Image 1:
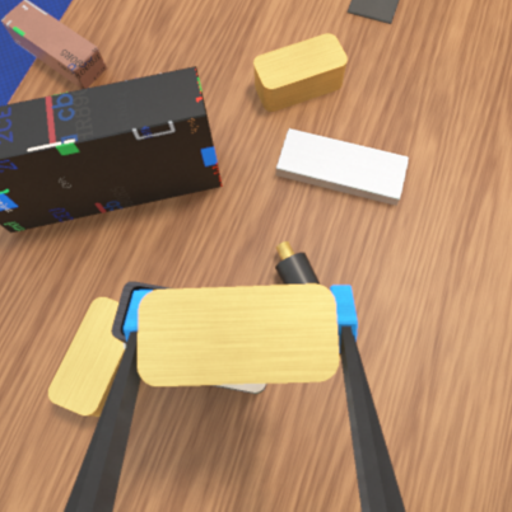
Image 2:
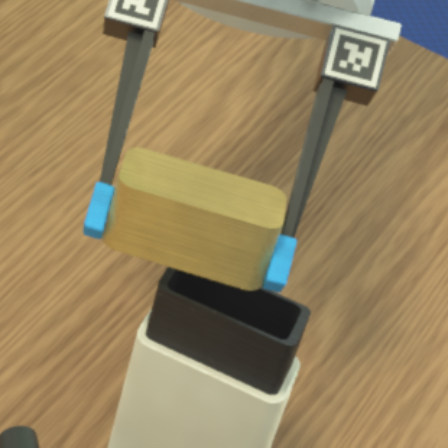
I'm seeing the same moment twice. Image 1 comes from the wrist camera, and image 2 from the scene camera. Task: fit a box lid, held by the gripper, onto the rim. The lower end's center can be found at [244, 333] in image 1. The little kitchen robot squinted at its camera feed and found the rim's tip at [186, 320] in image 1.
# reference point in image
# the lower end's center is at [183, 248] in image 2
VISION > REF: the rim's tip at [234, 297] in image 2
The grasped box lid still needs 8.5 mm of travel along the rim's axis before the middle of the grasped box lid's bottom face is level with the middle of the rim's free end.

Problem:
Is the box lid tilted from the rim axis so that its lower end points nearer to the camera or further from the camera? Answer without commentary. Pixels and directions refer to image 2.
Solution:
nearer
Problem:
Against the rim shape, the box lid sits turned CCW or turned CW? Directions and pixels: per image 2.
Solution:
CCW
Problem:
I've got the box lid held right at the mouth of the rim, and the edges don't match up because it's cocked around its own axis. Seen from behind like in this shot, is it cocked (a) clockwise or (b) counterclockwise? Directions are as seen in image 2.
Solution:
b
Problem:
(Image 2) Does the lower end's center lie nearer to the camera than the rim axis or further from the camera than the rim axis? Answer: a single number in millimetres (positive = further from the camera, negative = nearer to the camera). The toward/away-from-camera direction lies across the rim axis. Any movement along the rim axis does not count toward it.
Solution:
5
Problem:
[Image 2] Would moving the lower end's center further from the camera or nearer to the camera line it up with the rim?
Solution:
nearer
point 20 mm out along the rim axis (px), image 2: [248, 250]
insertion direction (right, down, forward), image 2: [-0.08, 0.77, 0.63]
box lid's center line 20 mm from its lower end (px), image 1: [237, 334]
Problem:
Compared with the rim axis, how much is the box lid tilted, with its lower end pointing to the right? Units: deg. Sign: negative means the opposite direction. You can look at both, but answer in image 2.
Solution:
-1
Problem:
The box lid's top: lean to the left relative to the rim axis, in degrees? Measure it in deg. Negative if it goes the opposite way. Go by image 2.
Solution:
-1
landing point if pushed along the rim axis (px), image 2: [178, 268]
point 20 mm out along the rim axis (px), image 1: [175, 306]
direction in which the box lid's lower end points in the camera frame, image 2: [-0.16, 0.85, 0.50]
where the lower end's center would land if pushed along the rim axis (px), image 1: [246, 337]
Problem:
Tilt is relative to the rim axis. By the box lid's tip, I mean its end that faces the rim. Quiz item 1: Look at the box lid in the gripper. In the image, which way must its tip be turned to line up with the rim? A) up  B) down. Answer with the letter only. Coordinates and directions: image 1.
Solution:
B
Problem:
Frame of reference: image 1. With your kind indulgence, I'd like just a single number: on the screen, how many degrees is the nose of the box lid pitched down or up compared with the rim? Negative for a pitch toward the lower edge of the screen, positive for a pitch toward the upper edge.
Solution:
+10°
